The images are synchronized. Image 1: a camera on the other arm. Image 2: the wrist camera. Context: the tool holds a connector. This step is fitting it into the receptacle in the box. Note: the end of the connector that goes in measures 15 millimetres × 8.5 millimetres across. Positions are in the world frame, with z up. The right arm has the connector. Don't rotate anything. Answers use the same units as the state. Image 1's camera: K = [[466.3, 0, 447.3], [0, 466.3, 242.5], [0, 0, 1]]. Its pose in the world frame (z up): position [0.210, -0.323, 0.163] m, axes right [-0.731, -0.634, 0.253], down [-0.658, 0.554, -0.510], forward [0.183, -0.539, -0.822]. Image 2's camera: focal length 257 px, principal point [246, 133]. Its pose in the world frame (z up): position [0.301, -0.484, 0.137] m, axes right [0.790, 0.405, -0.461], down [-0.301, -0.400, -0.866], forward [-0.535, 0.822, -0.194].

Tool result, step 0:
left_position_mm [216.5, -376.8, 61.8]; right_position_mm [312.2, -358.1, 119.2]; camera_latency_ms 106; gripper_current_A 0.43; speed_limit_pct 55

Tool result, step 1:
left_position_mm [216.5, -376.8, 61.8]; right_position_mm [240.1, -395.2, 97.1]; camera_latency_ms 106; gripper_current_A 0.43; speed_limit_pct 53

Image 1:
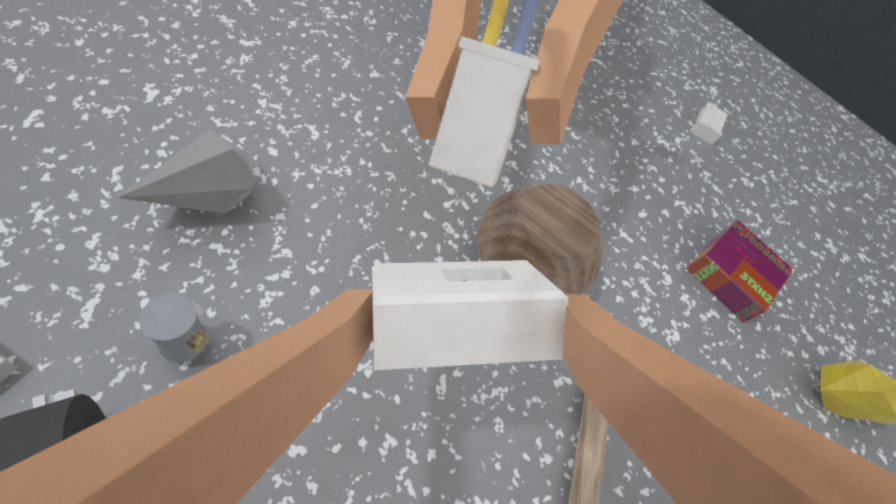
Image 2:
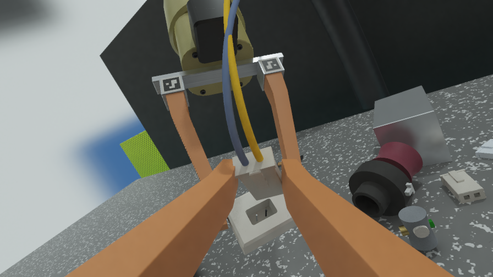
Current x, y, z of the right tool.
[240.1, -395.2, 97.1]
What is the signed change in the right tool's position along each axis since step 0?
[-72.1, -37.1, -22.1]
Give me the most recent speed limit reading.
53%
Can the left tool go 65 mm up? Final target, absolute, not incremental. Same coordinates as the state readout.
[216.5, -376.8, 126.8]
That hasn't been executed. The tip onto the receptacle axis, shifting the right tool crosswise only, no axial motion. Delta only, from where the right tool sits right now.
[-3.1, -2.9, 0.7]
